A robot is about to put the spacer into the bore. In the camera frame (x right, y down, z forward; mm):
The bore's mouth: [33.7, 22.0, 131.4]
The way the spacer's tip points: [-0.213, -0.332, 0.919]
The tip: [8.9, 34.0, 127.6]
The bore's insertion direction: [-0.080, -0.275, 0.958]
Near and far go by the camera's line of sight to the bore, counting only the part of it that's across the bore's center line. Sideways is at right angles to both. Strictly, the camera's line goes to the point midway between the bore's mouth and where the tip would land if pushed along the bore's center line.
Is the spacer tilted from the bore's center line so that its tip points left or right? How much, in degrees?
Left, 5°

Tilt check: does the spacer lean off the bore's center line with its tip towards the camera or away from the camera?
Towards

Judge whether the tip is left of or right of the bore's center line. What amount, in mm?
Left, 27.4 mm
